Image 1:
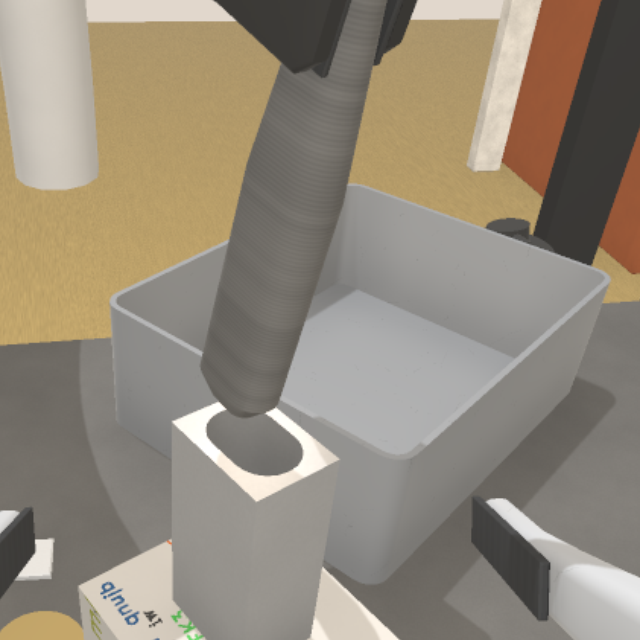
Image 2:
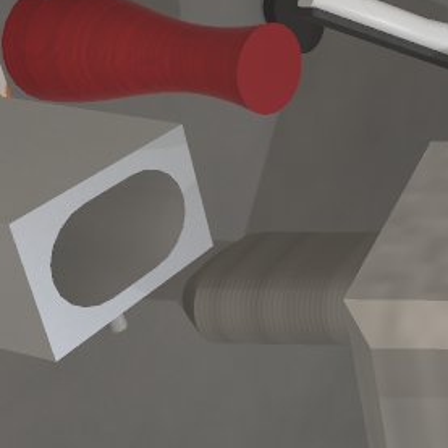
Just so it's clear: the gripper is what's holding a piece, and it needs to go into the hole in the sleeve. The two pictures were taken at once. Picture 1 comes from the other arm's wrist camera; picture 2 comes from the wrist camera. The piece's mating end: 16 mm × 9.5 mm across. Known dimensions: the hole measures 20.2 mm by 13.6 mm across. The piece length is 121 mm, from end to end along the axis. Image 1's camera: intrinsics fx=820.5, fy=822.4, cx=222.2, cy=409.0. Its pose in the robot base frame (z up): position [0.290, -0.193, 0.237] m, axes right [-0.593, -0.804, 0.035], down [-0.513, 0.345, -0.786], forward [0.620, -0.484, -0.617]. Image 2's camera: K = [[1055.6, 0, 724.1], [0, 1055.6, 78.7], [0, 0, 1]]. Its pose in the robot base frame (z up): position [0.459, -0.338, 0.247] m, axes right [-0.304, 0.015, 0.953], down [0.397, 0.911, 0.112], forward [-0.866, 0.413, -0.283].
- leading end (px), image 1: [234, 399]
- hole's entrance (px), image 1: [253, 440]
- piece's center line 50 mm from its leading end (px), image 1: [313, 112]
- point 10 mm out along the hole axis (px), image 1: [257, 396]
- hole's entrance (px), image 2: [122, 236]
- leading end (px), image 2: [208, 286]
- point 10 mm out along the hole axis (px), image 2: [187, 249]
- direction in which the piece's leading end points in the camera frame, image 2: [-0.98, 0.03, 0.19]
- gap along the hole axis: 12 mm
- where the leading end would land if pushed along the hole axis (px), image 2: [133, 270]
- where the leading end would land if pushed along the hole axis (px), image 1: [231, 450]
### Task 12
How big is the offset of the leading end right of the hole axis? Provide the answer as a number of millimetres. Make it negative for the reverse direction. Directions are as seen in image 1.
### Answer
-4
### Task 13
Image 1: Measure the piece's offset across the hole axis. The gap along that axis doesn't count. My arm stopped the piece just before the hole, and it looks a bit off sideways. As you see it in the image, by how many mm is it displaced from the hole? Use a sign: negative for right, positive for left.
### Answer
+4 mm
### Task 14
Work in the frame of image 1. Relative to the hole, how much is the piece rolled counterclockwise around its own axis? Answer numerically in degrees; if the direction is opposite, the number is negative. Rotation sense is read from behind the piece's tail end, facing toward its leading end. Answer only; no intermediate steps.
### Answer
0
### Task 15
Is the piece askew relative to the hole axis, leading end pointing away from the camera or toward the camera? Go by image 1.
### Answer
away
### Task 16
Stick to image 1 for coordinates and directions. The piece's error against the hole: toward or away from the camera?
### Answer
Toward
